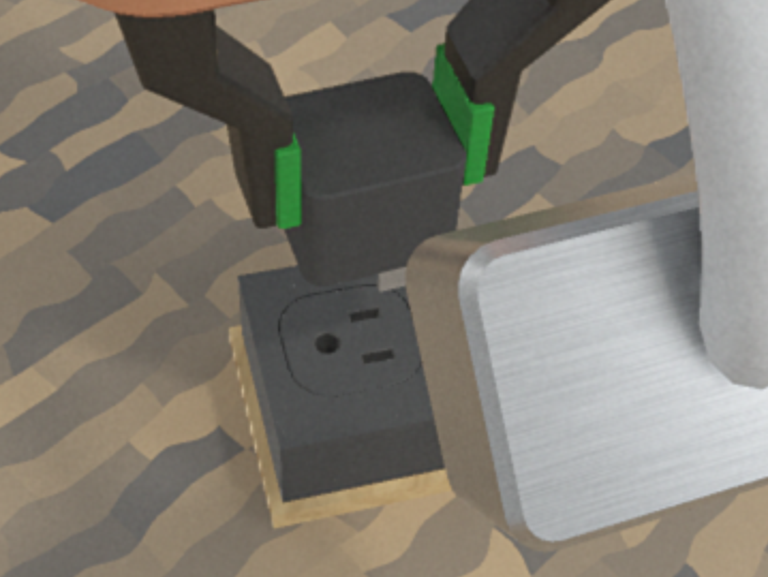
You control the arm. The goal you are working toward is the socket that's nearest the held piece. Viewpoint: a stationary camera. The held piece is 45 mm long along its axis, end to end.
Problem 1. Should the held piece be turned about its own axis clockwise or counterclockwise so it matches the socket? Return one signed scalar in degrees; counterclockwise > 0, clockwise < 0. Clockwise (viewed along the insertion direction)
-5
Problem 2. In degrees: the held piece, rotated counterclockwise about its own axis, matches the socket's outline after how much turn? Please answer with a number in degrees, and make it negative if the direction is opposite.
-5
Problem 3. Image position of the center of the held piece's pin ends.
[361, 271]
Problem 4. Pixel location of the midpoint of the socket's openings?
[350, 338]
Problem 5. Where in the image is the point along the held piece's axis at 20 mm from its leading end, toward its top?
[363, 213]
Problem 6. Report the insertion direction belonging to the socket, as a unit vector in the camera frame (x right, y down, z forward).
[-0.06, 0.60, 0.80]
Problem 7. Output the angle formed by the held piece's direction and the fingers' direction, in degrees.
0
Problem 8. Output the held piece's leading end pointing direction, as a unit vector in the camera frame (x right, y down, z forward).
[-0.06, 0.60, 0.80]
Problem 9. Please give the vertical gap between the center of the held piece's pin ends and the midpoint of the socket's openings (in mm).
25.9
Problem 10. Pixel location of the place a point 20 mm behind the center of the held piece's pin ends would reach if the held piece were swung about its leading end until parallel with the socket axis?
[363, 213]
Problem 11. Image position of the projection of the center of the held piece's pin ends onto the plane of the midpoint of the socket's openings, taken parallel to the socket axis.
[358, 337]
